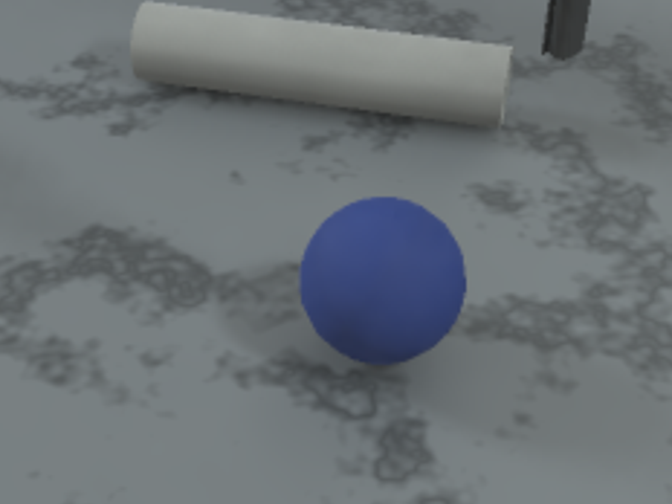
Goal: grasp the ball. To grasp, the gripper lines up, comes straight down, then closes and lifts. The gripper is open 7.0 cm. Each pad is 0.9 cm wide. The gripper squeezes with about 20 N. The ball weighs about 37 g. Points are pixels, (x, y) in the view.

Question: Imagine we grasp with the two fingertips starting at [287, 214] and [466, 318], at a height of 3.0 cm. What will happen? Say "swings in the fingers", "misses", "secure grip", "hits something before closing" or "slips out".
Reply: secure grip
